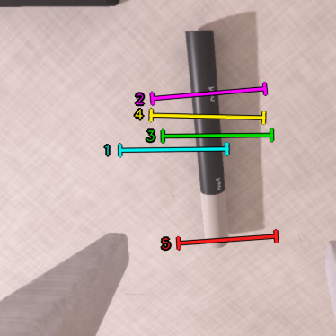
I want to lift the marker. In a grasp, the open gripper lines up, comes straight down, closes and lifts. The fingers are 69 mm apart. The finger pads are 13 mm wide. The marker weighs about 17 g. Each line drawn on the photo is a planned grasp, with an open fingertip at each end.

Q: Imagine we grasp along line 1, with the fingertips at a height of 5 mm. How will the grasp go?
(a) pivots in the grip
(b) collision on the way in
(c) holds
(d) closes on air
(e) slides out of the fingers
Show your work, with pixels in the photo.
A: Open fingertips: (120, 150) and (227, 149)
Way in: clear.
The fingers overlap it by 11 mm from their tips.
Width at the pads: 16 mm
Once gripped, the pads press on it head-on.
Weight: about 17 g
Center of mass: (209, 147), 3 mm horizontally from the middle of where it's gripped
The pads can hold that.
Answer: c
